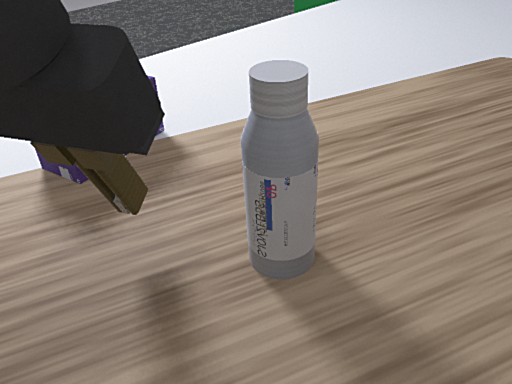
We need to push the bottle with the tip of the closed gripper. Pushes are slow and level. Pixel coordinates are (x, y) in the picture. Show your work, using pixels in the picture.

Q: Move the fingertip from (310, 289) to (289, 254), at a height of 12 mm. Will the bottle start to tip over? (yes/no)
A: Center of mass: (280, 184)
The push is 12 mm up, and the edge of the base is 20 mm past the center of mass.
Tipping takes table friction over about 1.7, and most tables have less.
Answer: no
